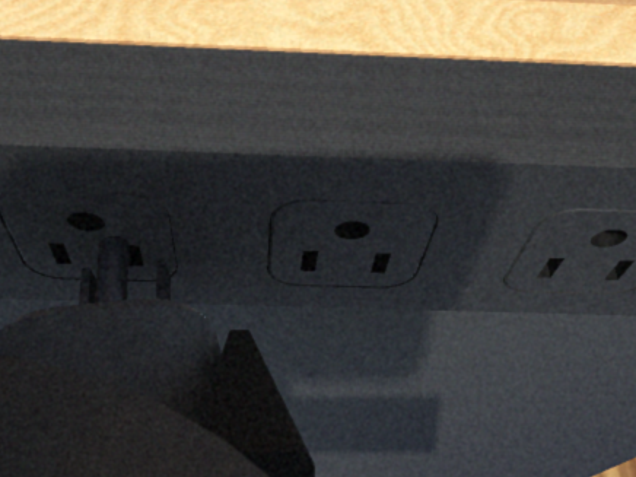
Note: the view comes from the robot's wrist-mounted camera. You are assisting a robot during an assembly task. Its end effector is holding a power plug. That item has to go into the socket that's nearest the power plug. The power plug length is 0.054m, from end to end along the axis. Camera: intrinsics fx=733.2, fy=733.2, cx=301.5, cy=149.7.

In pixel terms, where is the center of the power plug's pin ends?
(121, 257)

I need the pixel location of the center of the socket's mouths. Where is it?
(92, 240)

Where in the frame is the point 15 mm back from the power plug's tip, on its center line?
(118, 343)

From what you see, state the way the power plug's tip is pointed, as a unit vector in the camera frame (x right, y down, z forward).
[-0.11, -0.82, 0.57]

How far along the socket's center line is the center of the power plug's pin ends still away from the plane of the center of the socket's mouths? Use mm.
2.4 mm

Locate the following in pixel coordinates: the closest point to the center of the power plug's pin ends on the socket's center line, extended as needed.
(89, 252)

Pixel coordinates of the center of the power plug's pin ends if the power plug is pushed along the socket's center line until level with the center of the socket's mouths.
(123, 245)

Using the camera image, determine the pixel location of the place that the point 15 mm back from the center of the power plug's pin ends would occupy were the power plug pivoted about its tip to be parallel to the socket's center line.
(107, 342)

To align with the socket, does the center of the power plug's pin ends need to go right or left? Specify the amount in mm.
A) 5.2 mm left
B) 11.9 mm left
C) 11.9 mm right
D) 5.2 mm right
A

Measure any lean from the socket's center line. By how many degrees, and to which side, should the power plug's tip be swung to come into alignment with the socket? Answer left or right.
6 degrees, right

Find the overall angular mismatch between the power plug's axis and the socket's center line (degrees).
6
